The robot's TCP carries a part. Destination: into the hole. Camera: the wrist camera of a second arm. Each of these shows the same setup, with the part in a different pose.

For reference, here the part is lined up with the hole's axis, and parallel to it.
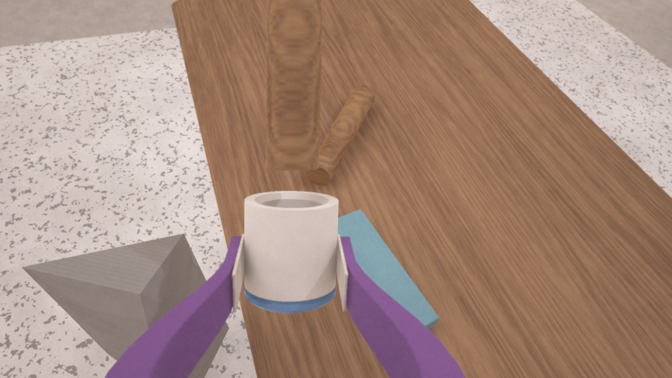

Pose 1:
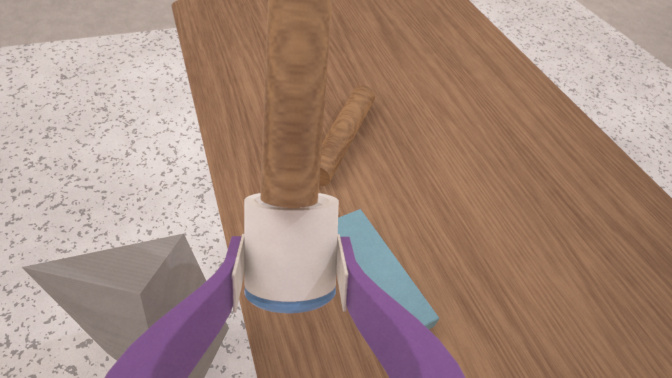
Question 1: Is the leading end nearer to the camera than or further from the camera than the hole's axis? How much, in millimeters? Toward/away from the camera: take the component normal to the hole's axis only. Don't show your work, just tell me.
nearer, 13.4 mm

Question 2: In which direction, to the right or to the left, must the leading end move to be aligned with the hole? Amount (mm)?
right, 0.8 mm

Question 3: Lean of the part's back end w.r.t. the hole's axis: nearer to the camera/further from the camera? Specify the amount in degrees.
nearer, 5°

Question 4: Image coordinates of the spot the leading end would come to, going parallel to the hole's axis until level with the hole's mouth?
(289, 209)

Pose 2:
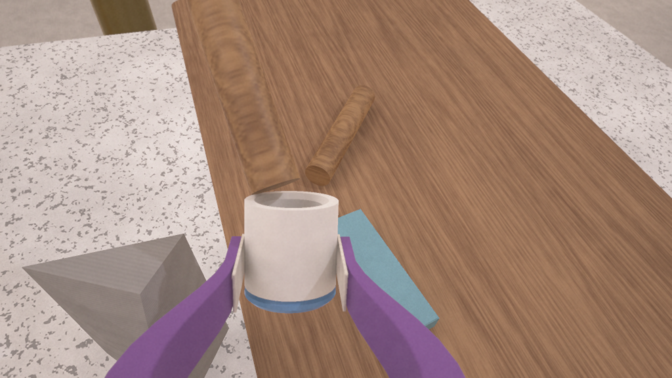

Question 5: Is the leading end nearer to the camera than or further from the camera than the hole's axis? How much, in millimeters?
further, 3.8 mm

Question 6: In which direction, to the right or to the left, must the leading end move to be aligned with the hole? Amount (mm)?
right, 5.3 mm

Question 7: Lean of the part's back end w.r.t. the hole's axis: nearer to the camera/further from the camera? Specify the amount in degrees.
further, 15°

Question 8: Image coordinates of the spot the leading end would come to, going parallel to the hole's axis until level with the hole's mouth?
(275, 197)

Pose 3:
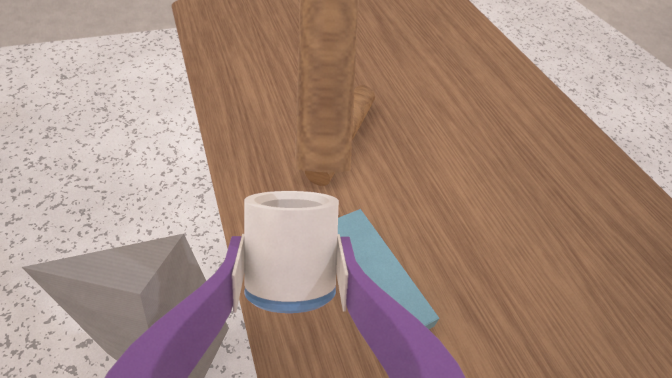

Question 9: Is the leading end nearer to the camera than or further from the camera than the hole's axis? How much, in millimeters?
nearer, 8.0 mm

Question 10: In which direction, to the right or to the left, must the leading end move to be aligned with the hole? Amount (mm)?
left, 9.5 mm

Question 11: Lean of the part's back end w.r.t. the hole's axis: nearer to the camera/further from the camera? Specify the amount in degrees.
further, 1°

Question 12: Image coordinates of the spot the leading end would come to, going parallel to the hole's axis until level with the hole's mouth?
(321, 205)

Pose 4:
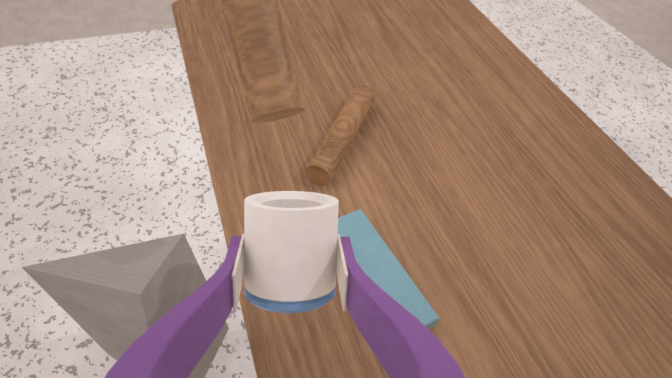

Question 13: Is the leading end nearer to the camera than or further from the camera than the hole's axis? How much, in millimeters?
nearer, 5.9 mm

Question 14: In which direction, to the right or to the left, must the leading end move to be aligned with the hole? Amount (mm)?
right, 4.7 mm

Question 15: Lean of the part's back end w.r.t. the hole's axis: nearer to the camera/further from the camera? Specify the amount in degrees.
further, 10°

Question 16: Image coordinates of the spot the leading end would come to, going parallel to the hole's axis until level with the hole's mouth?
(277, 203)

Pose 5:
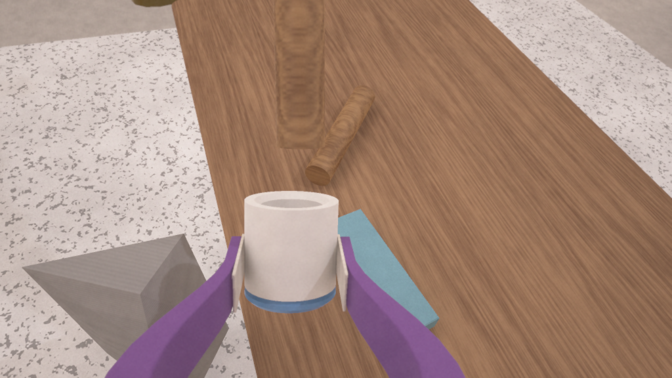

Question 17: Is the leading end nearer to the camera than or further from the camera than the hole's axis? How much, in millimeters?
further, 14.4 mm

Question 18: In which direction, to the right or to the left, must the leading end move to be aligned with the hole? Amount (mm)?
left, 2.7 mm

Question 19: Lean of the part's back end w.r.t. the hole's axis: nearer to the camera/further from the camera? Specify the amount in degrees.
nearer, 2°

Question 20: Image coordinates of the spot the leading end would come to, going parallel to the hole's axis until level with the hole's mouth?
(299, 191)

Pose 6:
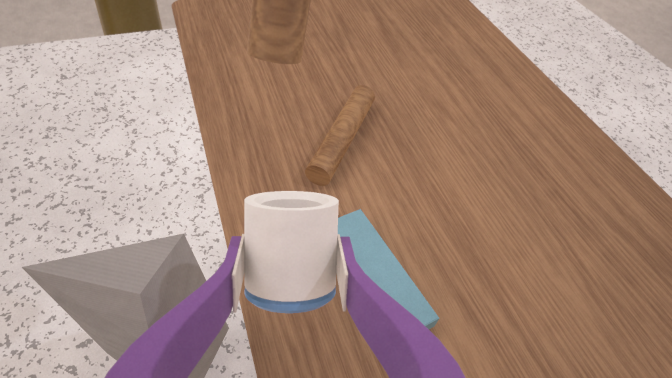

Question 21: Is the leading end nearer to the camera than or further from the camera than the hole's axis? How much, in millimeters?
further, 1.4 mm

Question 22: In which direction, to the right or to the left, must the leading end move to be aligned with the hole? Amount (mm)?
right, 6.1 mm

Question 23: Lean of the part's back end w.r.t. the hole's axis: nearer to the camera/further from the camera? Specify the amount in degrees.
nearer, 18°

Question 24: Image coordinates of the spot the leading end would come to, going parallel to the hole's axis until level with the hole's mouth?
(273, 198)

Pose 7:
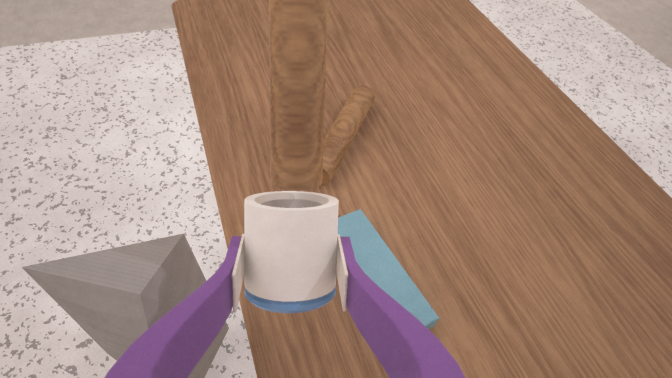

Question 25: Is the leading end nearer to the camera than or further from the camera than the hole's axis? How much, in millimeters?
further, 1.7 mm

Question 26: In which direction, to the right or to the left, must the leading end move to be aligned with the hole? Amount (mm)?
left, 1.4 mm

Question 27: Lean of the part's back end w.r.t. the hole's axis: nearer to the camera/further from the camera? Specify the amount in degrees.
nearer, 10°

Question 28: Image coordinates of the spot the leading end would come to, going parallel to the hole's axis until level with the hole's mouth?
(296, 198)
